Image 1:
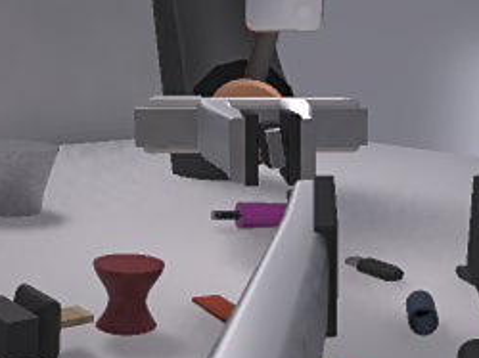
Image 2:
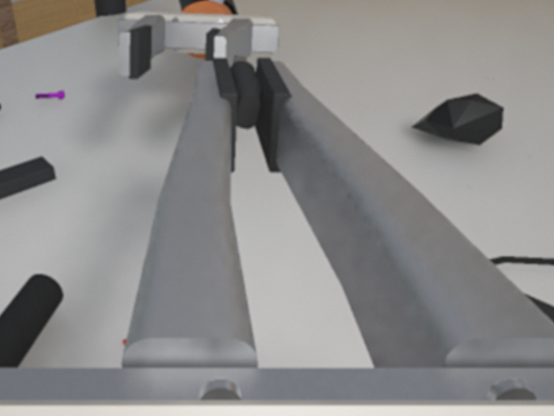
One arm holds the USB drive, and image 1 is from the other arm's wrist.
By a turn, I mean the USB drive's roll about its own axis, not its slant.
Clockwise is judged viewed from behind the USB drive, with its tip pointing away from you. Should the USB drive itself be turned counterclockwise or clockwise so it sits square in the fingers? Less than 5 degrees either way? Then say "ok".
Counterclockwise
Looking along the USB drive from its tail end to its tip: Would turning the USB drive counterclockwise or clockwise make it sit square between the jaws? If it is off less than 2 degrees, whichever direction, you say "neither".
Counterclockwise
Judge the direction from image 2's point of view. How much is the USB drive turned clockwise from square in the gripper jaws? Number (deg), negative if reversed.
10
